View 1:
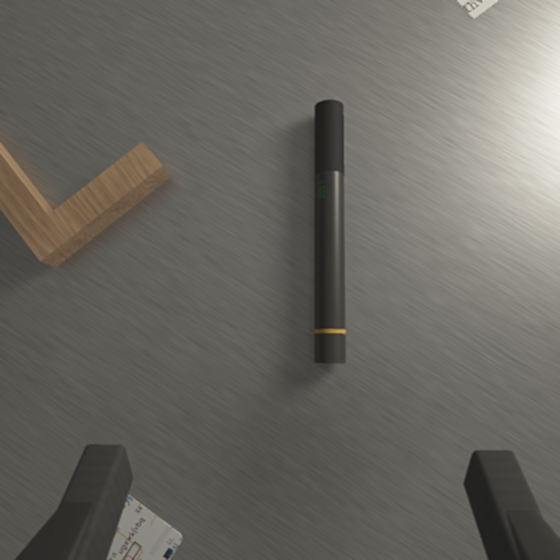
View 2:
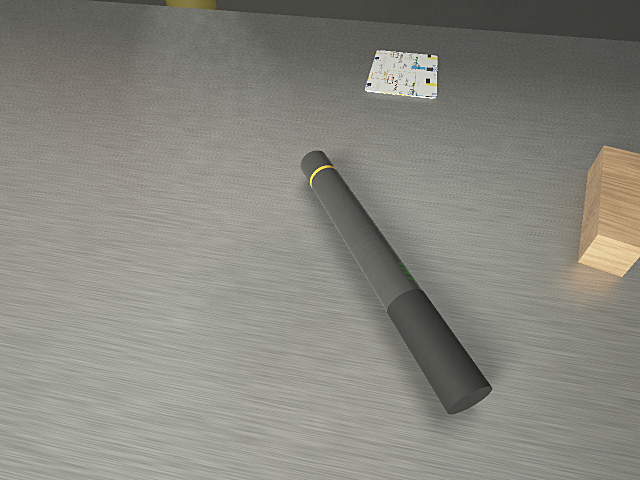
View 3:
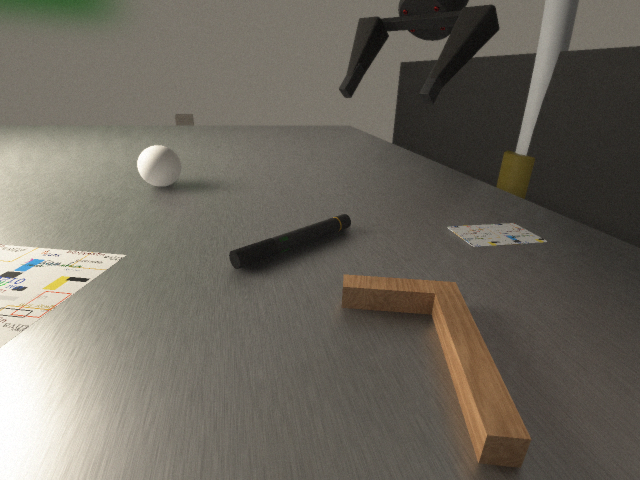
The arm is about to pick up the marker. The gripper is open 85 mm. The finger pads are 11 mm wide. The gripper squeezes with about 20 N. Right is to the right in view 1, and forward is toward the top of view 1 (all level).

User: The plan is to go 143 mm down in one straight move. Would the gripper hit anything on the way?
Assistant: Yes.
